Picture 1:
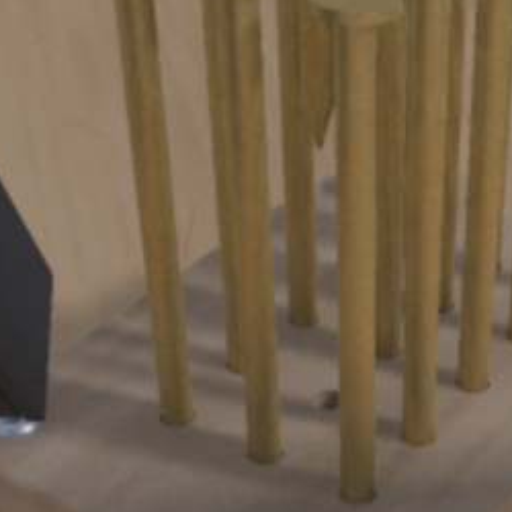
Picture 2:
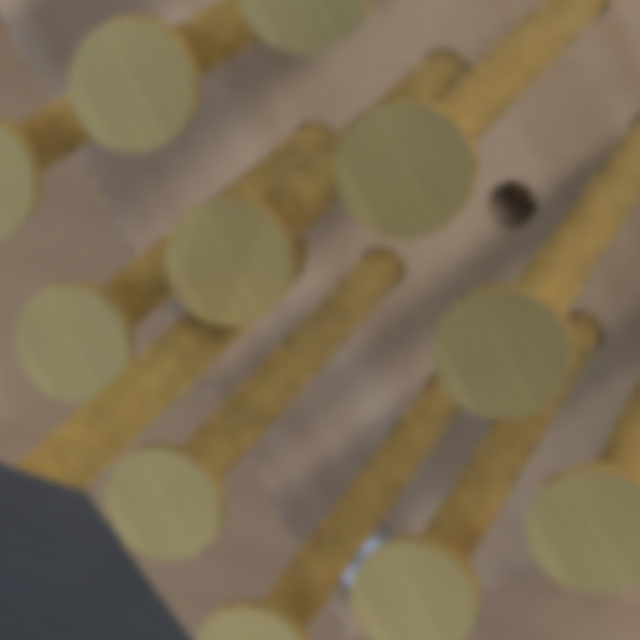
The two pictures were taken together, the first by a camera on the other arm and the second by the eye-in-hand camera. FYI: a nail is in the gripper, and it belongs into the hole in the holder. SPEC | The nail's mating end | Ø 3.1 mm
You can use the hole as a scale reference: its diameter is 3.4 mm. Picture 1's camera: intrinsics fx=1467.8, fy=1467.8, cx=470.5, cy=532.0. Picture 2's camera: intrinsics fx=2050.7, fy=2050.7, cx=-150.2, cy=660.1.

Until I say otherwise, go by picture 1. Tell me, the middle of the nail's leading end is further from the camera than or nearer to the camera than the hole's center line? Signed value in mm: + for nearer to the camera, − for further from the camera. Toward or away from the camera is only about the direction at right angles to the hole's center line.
-8.7

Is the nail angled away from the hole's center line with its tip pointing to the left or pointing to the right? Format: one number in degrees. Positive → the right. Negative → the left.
0

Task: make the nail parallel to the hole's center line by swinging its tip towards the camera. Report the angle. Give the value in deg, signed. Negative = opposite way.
0
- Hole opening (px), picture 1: (328, 399)
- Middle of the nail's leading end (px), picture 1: (319, 148)
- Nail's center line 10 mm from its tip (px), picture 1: (317, 42)
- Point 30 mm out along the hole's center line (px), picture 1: (322, 109)
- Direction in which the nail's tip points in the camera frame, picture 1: [-0.05, 0.75, 0.66]
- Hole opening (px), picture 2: (511, 205)
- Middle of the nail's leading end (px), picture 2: (303, 240)
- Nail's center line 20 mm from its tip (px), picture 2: (194, 342)
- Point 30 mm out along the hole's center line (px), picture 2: (398, 342)
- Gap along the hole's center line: 22.1 mm
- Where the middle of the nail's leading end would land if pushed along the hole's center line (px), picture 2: (396, 153)
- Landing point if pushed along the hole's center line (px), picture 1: (324, 349)
